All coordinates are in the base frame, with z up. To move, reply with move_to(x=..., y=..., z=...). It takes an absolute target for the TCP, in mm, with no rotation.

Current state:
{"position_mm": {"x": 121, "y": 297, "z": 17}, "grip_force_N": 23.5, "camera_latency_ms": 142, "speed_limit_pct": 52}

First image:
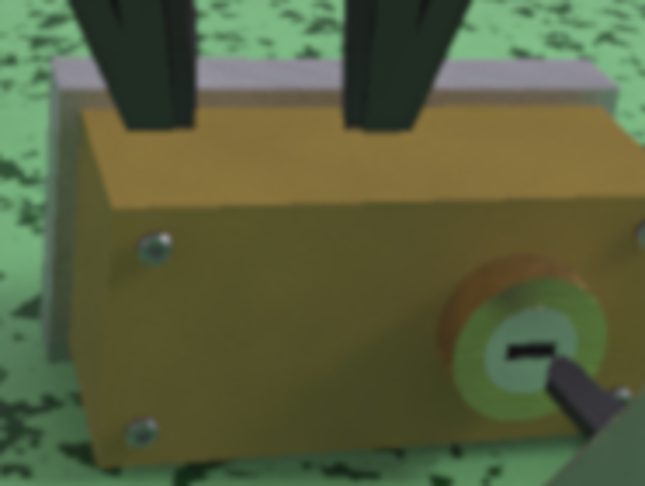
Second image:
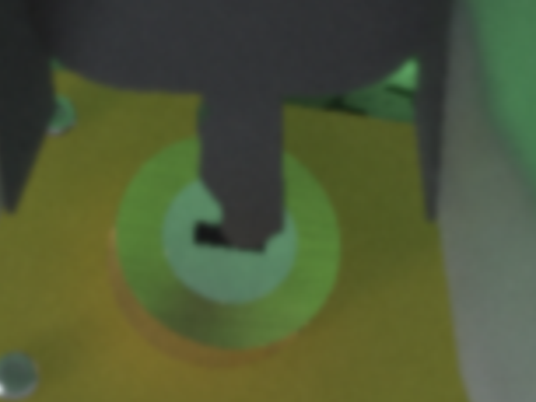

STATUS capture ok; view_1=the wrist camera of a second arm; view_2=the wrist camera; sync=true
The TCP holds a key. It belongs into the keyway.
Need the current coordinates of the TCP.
{"x": 121, "y": 297, "z": 17}
